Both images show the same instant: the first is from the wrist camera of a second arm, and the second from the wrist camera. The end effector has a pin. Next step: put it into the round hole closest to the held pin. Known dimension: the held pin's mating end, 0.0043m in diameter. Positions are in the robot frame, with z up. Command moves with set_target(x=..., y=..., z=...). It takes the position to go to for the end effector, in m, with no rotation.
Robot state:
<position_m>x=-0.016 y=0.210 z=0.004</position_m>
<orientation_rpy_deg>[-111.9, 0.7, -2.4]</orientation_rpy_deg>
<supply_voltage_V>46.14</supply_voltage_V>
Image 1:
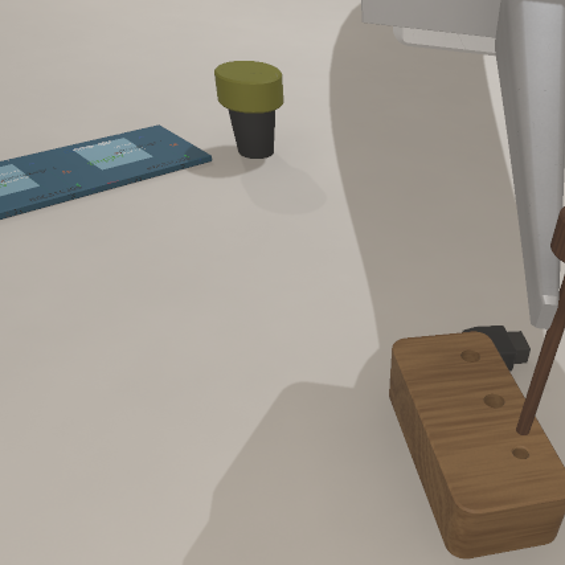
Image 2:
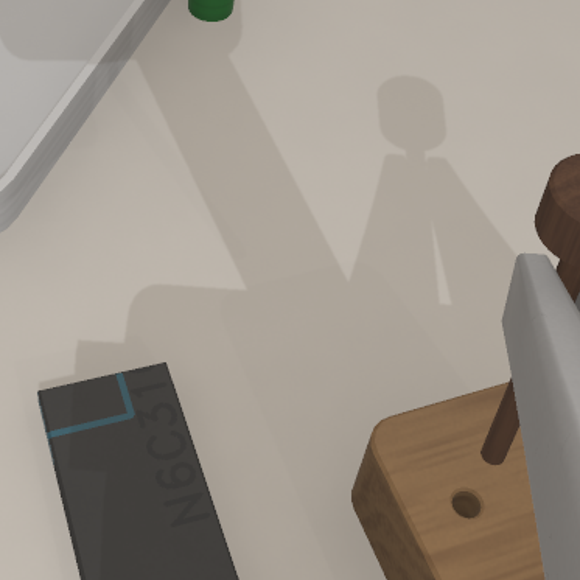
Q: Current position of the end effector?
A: x=-0.016 y=0.210 z=0.004
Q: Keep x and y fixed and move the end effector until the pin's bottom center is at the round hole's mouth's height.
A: set_target(x=-0.016, y=0.210, z=-0.008)
